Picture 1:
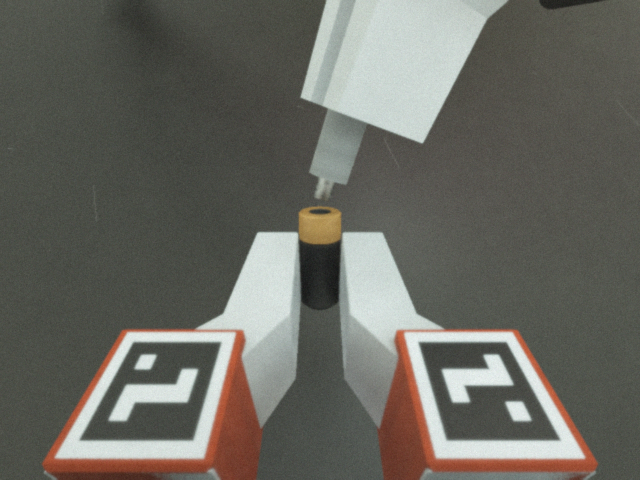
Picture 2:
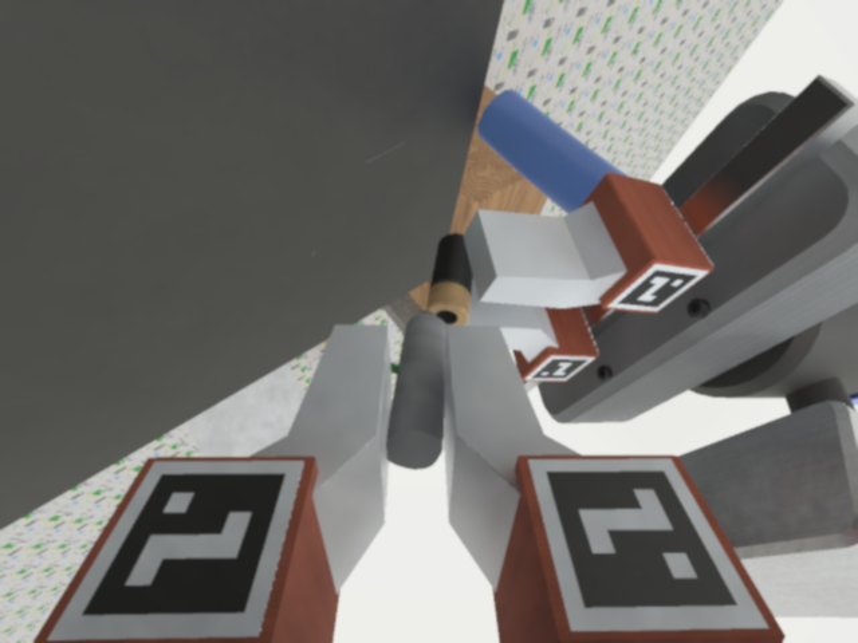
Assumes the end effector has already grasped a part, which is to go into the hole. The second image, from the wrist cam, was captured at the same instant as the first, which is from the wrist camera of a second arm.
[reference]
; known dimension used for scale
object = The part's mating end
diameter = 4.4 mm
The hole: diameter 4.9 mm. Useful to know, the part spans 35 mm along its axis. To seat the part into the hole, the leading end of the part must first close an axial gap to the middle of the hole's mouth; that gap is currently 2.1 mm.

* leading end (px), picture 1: x=321, y=198
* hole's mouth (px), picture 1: x=319, y=211
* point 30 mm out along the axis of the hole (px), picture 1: x=319, y=65
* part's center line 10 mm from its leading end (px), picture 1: x=334, y=157
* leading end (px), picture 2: x=426, y=318
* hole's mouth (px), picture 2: x=446, y=317
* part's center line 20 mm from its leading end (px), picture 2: x=420, y=381
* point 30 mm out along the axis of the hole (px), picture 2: x=427, y=446
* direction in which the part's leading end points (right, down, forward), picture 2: [0.05, -0.58, 0.81]
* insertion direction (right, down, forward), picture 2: [0.14, -0.78, 0.61]
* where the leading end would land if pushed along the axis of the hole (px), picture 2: x=428, y=310
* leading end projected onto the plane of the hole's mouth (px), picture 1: x=321, y=206
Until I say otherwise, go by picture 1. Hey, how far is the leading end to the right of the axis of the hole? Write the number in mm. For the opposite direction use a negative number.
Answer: 0.3
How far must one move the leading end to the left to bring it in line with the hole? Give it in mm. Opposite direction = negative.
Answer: 0.3
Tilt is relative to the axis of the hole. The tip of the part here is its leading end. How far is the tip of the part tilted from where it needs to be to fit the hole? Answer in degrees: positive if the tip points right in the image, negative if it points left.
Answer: -17°
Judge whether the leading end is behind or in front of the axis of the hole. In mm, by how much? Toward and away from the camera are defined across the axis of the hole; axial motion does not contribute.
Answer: behind, 4.5 mm
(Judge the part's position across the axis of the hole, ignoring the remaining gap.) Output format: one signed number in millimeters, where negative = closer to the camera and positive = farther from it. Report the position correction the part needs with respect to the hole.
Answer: -4.5
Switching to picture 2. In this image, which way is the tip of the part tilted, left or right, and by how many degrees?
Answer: Left, 3 degrees
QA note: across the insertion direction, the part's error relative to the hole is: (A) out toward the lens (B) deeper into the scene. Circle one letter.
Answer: A
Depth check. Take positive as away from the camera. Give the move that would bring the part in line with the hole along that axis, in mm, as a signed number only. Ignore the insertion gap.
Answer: +1.4
